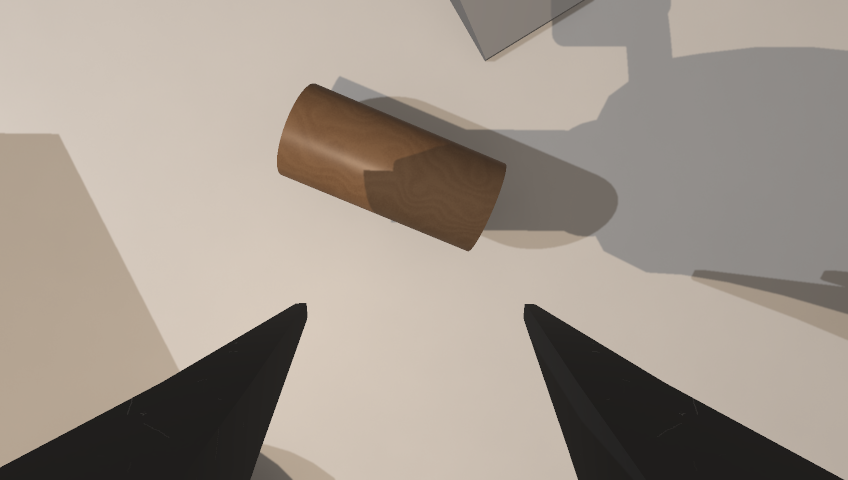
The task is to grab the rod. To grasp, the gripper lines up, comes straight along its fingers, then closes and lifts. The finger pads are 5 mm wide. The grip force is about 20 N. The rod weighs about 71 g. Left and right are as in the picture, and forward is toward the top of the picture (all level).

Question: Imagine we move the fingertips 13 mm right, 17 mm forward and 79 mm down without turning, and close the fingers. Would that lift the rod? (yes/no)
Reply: no

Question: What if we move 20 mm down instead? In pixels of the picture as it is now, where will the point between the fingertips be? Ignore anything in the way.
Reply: (416, 295)

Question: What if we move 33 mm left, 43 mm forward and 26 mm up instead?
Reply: (253, 132)
